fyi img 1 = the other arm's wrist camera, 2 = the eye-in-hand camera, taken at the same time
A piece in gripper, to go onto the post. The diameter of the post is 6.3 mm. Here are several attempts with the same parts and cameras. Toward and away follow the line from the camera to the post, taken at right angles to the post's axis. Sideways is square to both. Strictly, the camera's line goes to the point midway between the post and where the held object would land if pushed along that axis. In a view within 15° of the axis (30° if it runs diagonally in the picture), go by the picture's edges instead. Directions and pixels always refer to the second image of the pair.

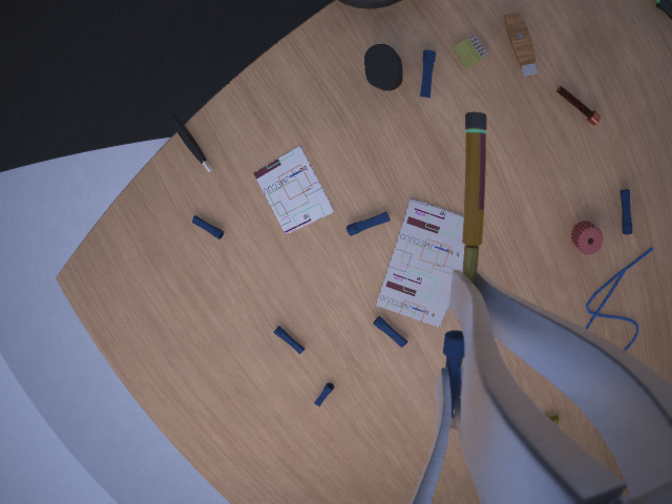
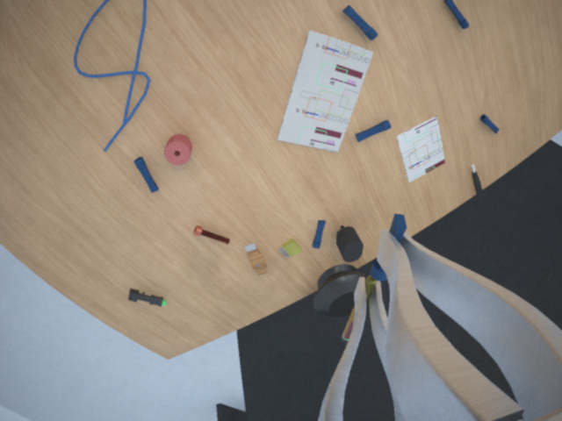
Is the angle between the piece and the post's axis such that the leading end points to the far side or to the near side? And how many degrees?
0°
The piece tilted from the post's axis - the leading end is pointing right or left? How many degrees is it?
0°
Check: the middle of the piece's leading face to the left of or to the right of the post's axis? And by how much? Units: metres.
Right, 0.0025 m

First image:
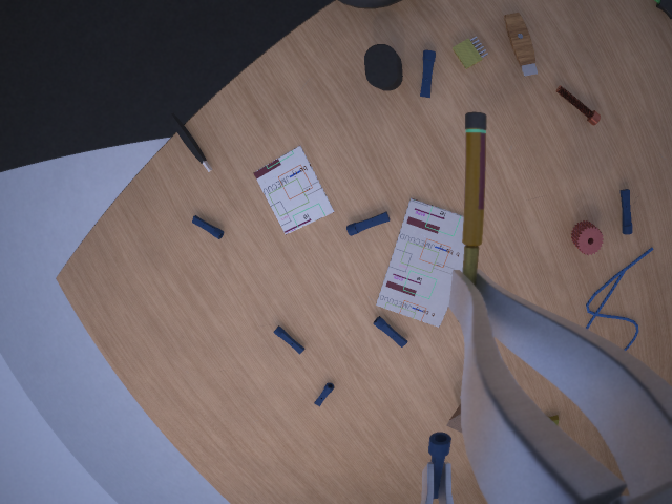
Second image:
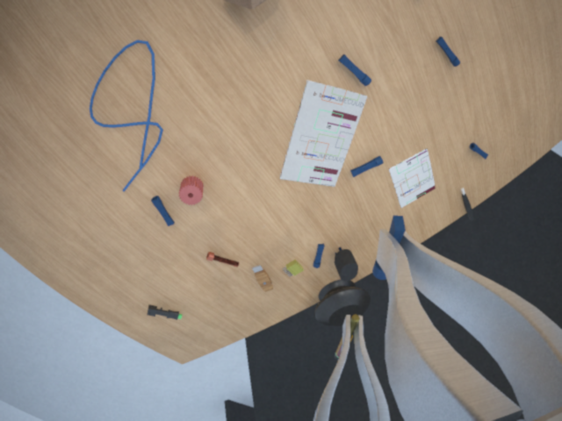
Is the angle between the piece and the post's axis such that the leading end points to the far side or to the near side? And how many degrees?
Far side, 3°
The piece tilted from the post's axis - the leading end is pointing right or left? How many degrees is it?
Right, 1°
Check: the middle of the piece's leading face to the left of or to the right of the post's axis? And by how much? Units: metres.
Right, 0.0038 m

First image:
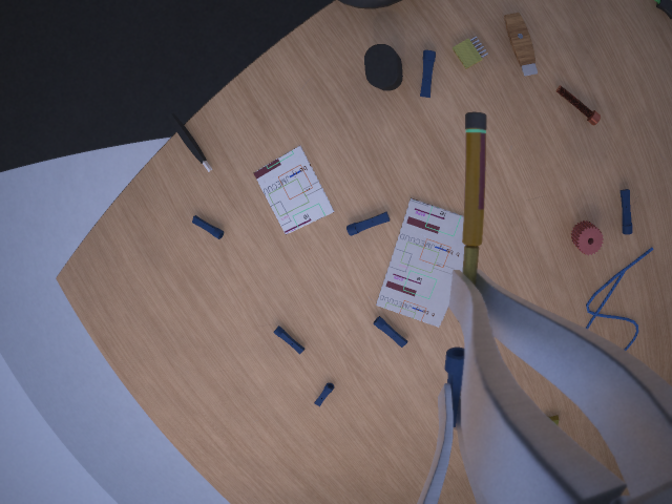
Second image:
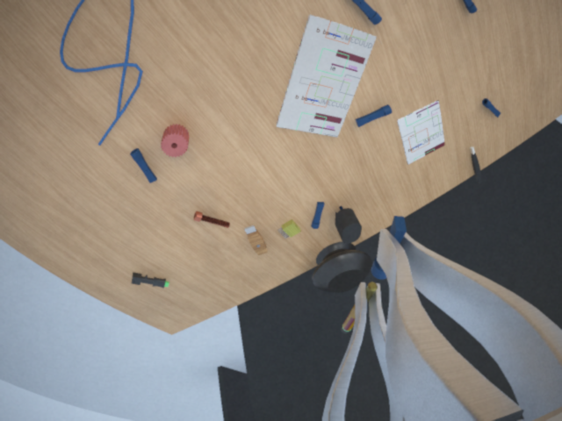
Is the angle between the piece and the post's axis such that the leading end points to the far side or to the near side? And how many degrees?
Near side, 2°
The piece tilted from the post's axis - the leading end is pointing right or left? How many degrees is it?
Right, 4°

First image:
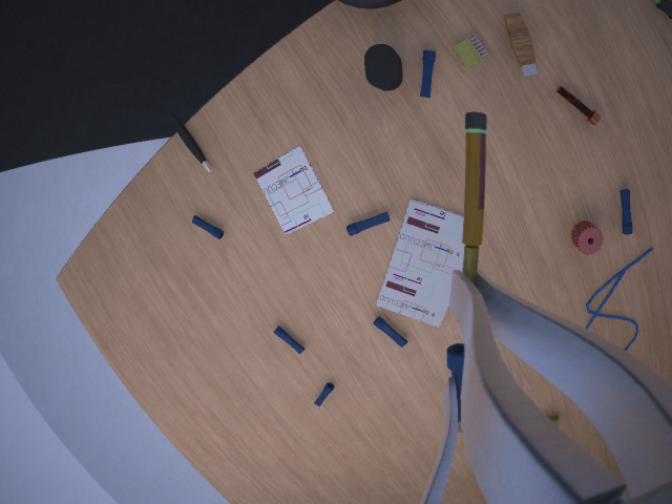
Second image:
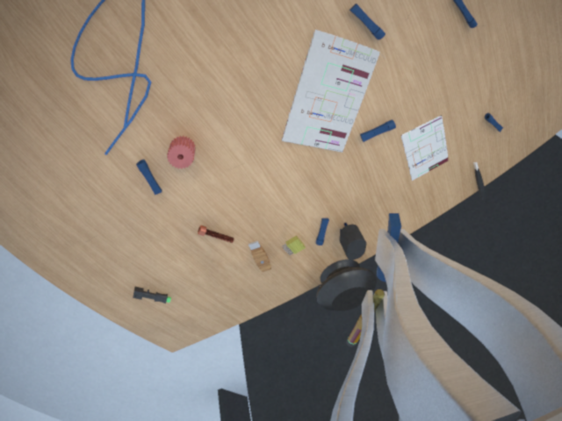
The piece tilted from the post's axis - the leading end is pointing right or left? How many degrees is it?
Right, 10°
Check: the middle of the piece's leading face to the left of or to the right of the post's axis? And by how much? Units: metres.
Left, 0.0023 m

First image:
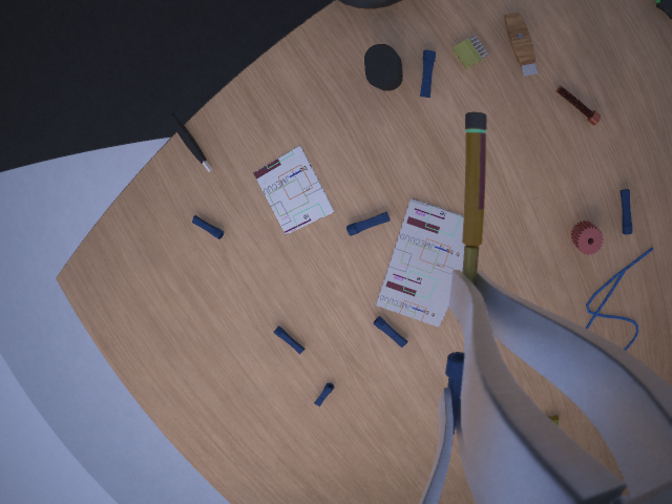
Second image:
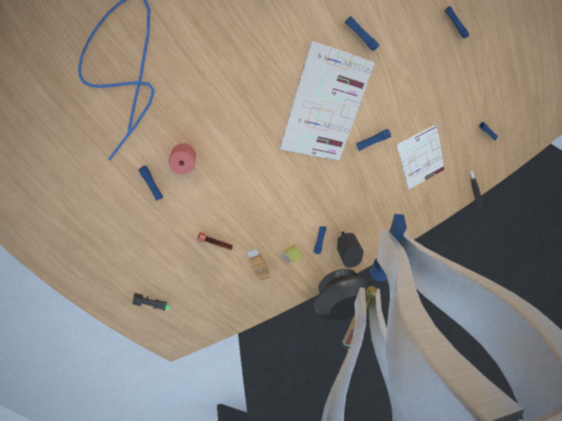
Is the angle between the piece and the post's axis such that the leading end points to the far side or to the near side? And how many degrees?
0°
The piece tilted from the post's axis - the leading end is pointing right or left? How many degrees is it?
0°
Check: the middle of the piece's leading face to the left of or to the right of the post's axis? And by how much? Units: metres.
0.0000 m

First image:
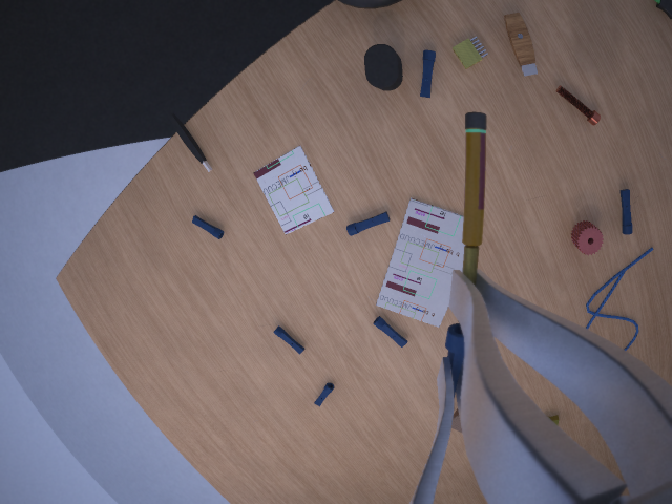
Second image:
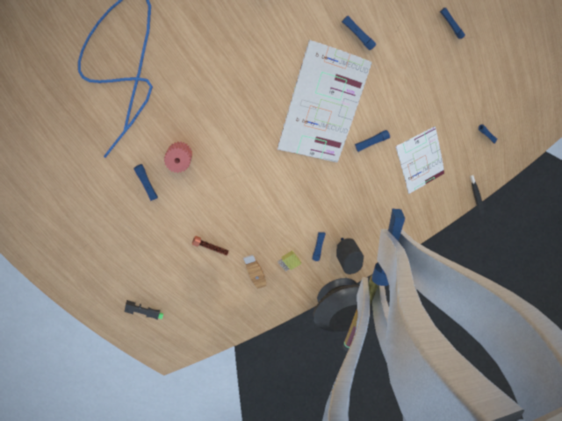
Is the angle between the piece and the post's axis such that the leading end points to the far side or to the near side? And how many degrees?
Near side, 9°
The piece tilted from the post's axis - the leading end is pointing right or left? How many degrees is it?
Right, 4°
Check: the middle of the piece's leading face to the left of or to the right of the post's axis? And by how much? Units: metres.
Right, 0.0033 m
